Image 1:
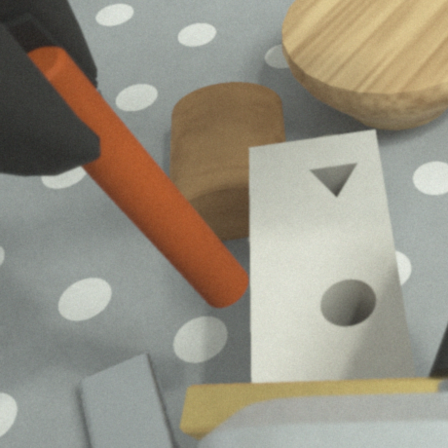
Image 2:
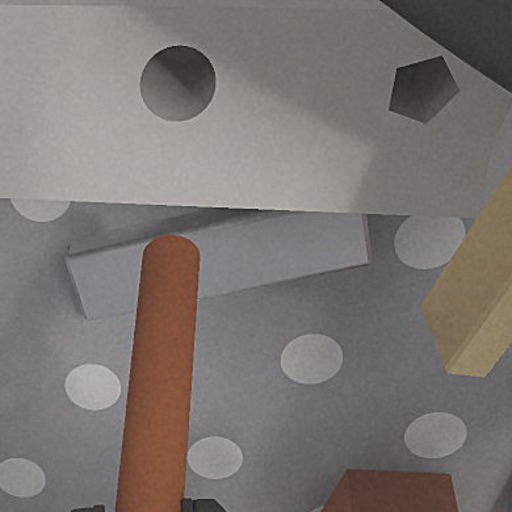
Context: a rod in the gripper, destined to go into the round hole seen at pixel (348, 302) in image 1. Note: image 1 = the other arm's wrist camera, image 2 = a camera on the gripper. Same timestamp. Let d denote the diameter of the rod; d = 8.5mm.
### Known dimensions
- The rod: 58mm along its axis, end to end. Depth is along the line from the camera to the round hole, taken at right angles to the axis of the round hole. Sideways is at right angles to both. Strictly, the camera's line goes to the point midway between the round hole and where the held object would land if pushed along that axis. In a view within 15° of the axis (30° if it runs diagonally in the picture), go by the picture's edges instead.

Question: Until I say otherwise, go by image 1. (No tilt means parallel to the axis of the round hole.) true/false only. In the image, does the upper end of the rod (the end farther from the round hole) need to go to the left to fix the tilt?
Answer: false

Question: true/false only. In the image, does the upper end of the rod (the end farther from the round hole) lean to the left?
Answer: true

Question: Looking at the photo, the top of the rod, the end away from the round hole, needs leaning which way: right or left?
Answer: right

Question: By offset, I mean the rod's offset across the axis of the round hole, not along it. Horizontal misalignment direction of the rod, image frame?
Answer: left

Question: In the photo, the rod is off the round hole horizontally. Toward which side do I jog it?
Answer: The right side

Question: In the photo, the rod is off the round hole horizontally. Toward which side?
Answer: The left side
